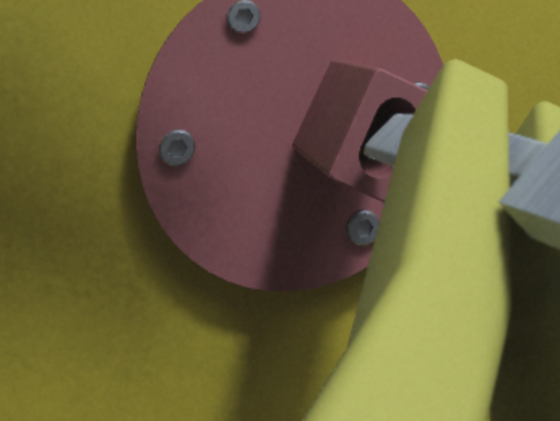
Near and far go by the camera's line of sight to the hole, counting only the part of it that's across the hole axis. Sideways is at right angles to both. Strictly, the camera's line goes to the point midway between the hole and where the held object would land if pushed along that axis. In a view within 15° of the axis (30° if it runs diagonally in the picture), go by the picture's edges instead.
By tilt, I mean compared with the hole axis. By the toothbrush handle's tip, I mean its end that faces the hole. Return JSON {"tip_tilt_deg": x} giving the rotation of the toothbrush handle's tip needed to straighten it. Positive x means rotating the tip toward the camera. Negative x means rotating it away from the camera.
{"tip_tilt_deg": 5}

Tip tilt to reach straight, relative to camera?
5° toward the camera.

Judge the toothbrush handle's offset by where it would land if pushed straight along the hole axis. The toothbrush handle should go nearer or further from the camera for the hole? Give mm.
Further, 2.8 mm.

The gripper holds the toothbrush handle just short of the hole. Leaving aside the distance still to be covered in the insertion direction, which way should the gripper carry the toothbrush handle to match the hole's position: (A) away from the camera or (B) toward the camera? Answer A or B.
A

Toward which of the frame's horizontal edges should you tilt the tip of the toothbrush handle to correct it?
Toward the top edge

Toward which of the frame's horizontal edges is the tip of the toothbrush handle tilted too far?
Toward the bottom edge

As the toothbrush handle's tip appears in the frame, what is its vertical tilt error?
Tip tilted down

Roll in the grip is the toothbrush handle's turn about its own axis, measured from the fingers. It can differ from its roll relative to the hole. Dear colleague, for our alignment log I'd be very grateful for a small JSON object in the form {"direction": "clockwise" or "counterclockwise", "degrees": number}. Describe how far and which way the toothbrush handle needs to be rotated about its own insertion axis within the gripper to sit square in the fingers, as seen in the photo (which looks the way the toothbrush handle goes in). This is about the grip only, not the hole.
{"direction": "counterclockwise", "degrees": 22}

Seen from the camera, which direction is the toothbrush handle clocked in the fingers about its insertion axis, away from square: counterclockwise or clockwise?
clockwise

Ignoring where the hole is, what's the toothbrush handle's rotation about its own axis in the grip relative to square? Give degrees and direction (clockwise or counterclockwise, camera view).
22° clockwise

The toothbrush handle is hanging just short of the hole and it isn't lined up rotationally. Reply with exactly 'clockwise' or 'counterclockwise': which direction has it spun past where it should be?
clockwise

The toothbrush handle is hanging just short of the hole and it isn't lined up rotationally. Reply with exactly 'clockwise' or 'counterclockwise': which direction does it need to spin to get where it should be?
counterclockwise
